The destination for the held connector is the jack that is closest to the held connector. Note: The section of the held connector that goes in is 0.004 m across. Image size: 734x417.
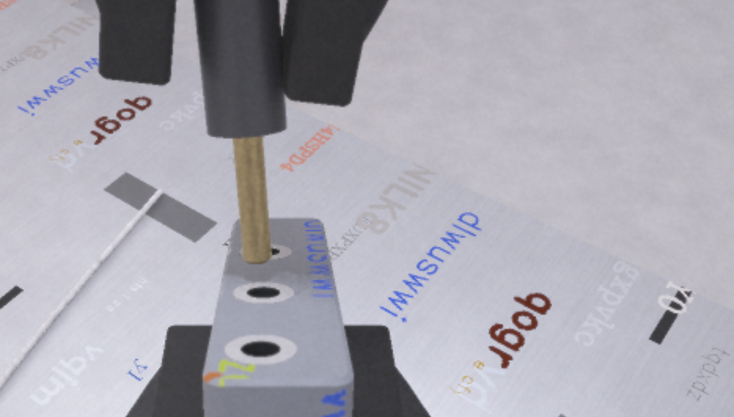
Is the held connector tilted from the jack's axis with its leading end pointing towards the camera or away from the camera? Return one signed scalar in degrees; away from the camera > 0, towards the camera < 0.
2

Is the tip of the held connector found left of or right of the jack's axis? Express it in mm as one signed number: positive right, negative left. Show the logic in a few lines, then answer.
Leading end at (257, 261), jack at (263, 292)
Gap along the axis ≈ 2.8 mm
Pushed straight in, it lands at (258, 280)
Its miss has a component of 5.4 px left
Scale that way ≈ 7.26 px/mm
Offset = 5.4 / 7.26 = 0.7 mm
So: -0.7

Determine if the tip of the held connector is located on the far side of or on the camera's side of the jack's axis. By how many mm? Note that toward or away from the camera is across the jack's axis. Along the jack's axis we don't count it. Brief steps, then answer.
Leading end at (257, 261), jack at (263, 292)
Gap along the axis ≈ 2.8 mm
Pushed straight in, it lands at (258, 280)
Its miss has a component of 12.6 px away from the camera
Scale that way ≈ 2.44 px/mm
Offset = 12.6 / 2.44 = 5.2 mm
So: far side, 5.2 mm
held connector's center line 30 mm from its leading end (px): (238, 31)
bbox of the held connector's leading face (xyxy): [247, 257, 267, 264]
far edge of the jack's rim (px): (263, 287)
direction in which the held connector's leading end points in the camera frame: [0.07, 0.91, 0.42]
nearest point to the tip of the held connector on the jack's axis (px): (263, 273)
